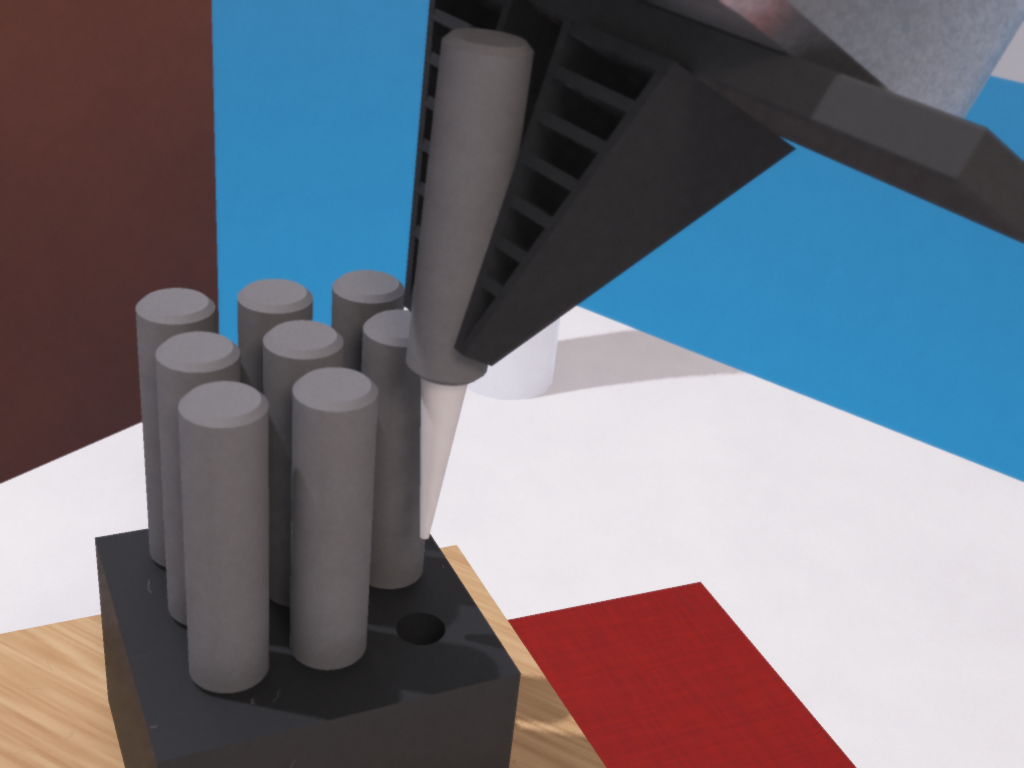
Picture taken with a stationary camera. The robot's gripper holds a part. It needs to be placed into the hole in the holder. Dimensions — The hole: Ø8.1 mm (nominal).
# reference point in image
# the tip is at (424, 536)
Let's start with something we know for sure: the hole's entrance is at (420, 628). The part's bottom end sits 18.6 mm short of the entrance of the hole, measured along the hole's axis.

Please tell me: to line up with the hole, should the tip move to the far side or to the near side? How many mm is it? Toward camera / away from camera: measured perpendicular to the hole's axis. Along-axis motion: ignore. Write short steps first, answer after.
Tip at (424, 536), hole at (420, 628)
Gap along the axis ≈ 18.6 mm
Pushed straight in, it lands at (417, 629)
Its miss has a component of 1.3 px to the near side
Scale that way ≈ 4.02 px/mm
Offset = 1.3 / 4.02 = 0.3 mm
So: Far side, 0.3 mm
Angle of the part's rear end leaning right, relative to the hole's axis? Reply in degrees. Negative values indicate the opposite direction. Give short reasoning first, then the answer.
Tip at (424, 536)
50 mm back along its center line: (463, 236)
If it were straight, that would be at (445, 238)
The difference has a component of 17.3 px right
At about 7.3 px/mm, that's 17.3 / 7.3 = 2.4 mm
Its rear end leans asin(2.4 / 50) = 3° that way, so its tip points left
So: +3
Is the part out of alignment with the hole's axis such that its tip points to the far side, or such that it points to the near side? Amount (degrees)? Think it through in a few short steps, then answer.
If it were straight, the part would be seen about 54° from end-on
It's seen about 56° from end-on
Its rear end leans 56 - 54 = 2° to the far side, so its tip points to the near side
So: Near side, 2°
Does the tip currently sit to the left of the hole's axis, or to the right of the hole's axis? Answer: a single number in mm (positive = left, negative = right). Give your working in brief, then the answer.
Tip at (424, 536), hole at (420, 628)
Gap along the axis ≈ 18.6 mm
Pushed straight in, it lands at (417, 629)
Its miss has a component of 3.0 px left
Scale that way ≈ 6.14 px/mm
Offset = 3.0 / 6.14 = 0.5 mm
So: +0.5
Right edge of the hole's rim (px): (445, 630)
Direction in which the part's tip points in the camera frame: [-0.14, 0.88, 0.45]
